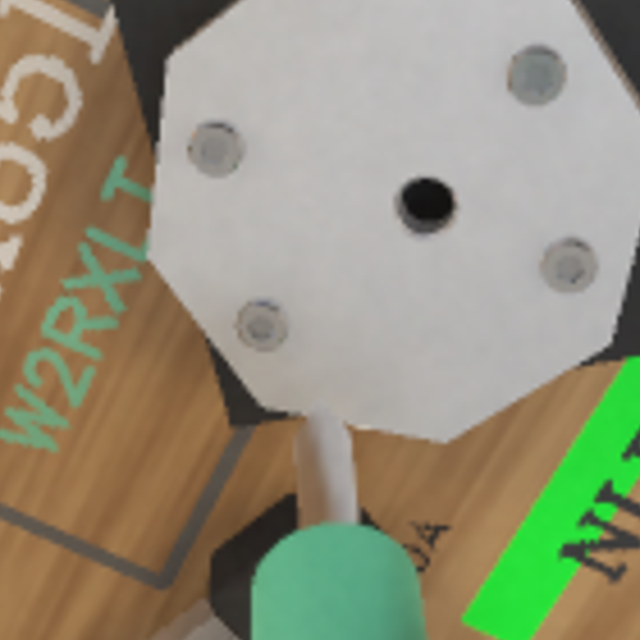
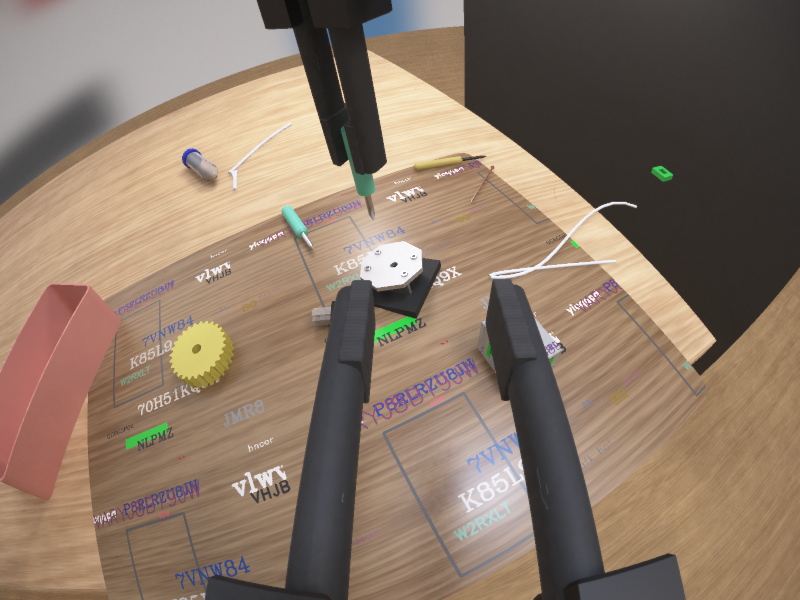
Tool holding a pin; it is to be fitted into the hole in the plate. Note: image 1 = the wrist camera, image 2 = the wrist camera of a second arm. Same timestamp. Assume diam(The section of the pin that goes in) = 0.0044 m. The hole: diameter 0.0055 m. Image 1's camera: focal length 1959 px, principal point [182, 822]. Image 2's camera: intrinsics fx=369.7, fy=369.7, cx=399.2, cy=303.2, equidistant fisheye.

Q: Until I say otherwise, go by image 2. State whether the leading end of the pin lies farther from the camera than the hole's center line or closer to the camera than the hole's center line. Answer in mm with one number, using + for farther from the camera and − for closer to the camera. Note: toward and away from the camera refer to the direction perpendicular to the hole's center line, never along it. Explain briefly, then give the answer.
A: Image 2: leading end at [373, 220], hole at [393, 264]
Image 1: leading end at [319, 403], hole at [425, 208]
Let g be the gap along the axis, d the offset away from image 2's camera, and s the offset to the right in image 2
s ≈ -3.7 mm
In image 2 it looks 33.2 mm out along the axis: 0.75 g + 0.66 d + 0.01 s = 33.2
In image 1 it looks -3.7 mm across the axis (right is positive): -0.91 d + 0.42 s = -3.7
Solving: g = 42.2 mm, d = 2.4 mm
Answer: 2.4

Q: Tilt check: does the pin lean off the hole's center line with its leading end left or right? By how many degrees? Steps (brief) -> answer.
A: Leading end at [373, 220]
30 mm back along its center line: [365, 187]
If it were straight, that would be at [361, 183]
The difference has a component of 3.1 px right
At about 1.59 px/mm, that's 3.1 / 1.59 = 1.9 mm
Its rear end leans asin(1.9 / 30) = 4° that way, so its leading end points left
Answer: 4 degrees left

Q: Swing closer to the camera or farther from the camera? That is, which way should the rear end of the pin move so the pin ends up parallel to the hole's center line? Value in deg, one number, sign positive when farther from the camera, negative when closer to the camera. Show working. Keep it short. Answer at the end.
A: If it were straight, the pin would be seen about 56° from end-on
It's seen about 45° from end-on
Its rear end leans 56 - 45 = 11° closer to the camera, so its leading end points farther from the camera
Answer: 11
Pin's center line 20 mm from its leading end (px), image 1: [330, 535]
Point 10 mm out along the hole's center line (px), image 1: [414, 245]
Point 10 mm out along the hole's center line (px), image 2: [390, 254]
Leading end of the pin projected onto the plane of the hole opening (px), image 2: [388, 264]
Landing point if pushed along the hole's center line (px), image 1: [382, 221]
